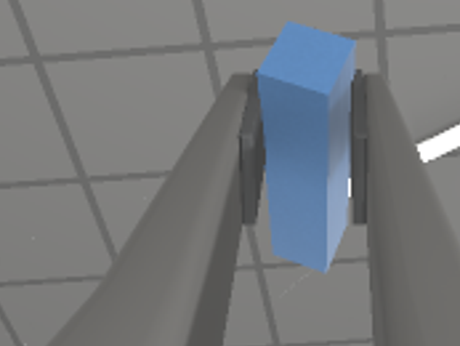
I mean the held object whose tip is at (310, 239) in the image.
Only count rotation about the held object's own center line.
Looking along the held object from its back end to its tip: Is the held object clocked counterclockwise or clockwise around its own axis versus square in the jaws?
clockwise
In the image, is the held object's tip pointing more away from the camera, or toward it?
away
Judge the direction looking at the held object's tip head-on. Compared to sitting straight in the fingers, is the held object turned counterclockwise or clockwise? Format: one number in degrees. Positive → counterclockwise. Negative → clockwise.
21
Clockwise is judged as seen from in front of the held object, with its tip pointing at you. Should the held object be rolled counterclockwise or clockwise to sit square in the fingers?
clockwise
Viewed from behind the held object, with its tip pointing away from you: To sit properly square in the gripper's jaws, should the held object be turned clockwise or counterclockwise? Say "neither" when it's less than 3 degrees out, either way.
counterclockwise
